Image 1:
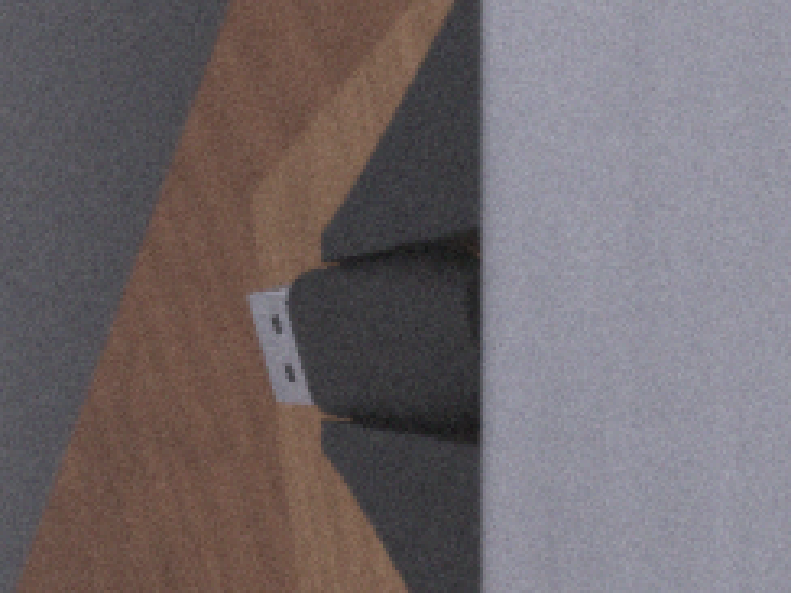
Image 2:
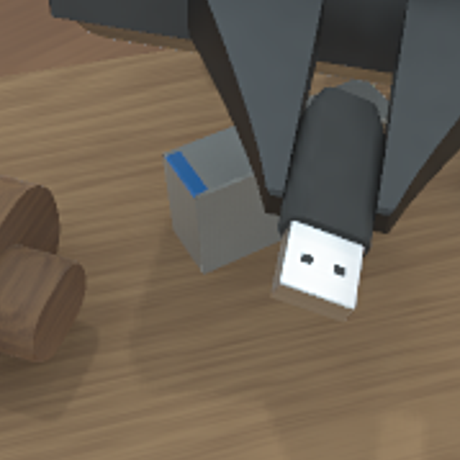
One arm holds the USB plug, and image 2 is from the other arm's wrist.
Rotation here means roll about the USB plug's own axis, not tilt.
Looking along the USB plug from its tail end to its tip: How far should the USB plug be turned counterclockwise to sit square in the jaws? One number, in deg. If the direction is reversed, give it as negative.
-17

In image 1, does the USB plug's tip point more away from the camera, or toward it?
Away

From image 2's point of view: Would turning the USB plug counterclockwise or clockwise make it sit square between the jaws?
Counterclockwise

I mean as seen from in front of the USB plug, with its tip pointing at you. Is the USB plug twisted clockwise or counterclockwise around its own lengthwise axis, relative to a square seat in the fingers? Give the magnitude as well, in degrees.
17 degrees clockwise

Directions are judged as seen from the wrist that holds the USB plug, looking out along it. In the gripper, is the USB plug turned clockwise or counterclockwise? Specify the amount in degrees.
17 degrees counterclockwise
